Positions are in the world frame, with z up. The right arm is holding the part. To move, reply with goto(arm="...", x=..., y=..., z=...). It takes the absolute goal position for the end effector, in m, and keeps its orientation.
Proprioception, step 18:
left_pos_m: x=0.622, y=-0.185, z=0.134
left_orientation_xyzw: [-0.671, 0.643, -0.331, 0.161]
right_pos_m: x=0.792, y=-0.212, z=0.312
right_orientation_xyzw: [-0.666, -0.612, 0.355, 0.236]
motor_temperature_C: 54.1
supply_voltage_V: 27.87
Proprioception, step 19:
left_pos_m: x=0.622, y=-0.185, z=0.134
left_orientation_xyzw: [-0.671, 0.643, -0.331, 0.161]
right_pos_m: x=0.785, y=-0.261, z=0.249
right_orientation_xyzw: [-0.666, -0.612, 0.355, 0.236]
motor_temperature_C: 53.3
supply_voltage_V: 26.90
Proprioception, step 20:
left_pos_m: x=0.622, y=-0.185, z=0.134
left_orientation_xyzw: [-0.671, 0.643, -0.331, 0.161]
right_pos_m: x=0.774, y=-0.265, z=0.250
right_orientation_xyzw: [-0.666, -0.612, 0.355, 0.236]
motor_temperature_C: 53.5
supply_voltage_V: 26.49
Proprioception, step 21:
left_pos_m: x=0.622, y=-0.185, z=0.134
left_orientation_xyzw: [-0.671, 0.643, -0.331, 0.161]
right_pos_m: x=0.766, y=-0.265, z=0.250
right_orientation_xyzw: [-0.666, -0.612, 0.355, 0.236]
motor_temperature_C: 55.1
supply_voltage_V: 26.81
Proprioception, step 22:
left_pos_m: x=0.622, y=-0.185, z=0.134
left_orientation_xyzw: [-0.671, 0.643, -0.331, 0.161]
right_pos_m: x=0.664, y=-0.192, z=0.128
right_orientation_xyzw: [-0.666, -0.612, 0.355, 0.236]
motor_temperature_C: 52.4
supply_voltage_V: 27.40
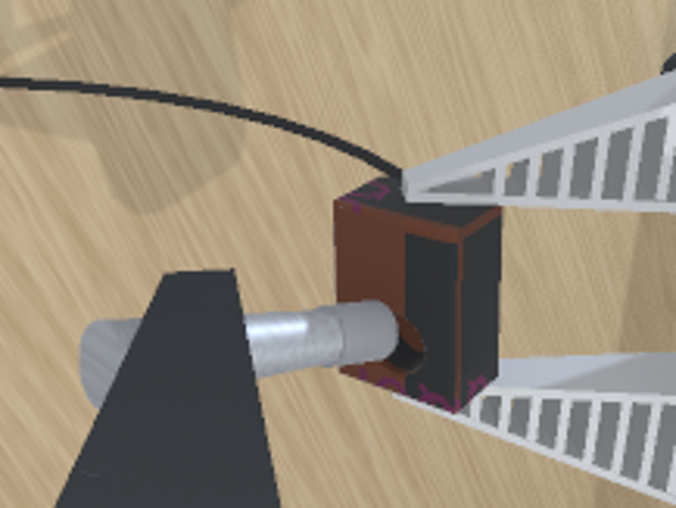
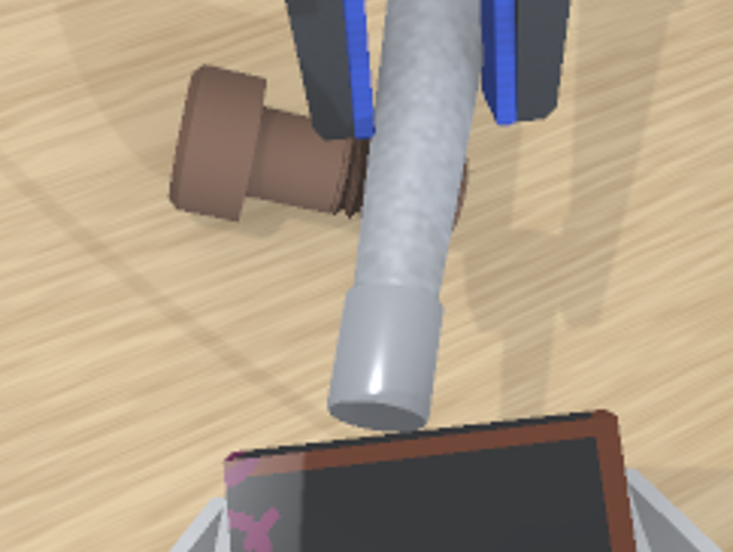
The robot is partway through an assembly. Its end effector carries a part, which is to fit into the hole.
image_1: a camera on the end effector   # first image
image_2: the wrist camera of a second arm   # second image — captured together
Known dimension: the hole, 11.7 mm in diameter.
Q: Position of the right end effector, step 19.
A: x=0.785, y=-0.261, z=0.249
